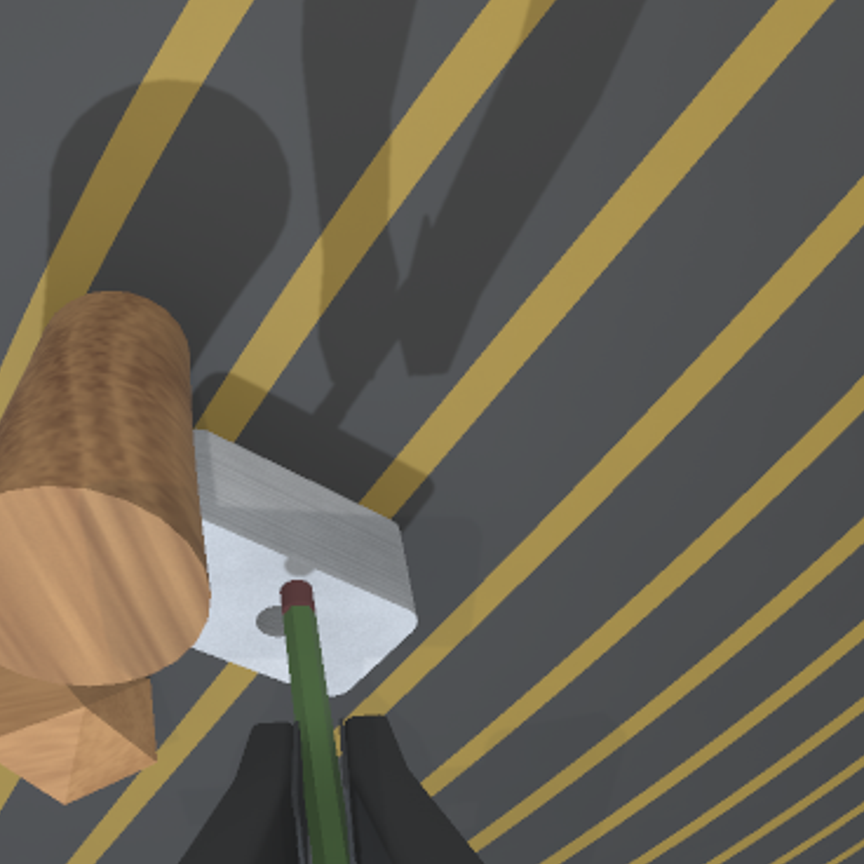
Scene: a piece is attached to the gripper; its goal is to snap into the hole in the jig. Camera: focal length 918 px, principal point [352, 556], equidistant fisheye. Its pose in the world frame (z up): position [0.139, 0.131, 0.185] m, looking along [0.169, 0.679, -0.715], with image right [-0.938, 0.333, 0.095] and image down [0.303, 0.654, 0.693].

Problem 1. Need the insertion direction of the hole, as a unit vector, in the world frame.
[0.00, 0.00, -1.00]
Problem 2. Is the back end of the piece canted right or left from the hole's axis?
Right
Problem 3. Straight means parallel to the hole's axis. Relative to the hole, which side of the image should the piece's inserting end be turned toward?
Right
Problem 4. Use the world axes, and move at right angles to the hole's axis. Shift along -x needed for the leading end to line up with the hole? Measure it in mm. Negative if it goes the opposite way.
-10
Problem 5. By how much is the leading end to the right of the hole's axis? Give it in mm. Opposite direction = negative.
4
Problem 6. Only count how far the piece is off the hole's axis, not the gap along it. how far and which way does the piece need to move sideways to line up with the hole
4 mm left
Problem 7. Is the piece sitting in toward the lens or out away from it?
in
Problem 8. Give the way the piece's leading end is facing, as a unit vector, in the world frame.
[0.04, -0.01, -1.00]
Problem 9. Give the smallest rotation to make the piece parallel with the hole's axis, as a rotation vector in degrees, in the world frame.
[1, 2, 0]
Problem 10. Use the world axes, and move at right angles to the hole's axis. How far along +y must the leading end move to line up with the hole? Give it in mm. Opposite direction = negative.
14
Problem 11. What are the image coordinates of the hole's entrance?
[279, 621]
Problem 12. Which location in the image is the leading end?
[295, 587]
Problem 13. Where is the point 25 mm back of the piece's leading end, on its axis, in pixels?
[306, 671]
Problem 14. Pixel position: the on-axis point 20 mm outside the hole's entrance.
[283, 685]
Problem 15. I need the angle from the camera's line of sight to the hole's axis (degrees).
48 degrees
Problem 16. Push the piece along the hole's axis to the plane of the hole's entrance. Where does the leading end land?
[294, 573]
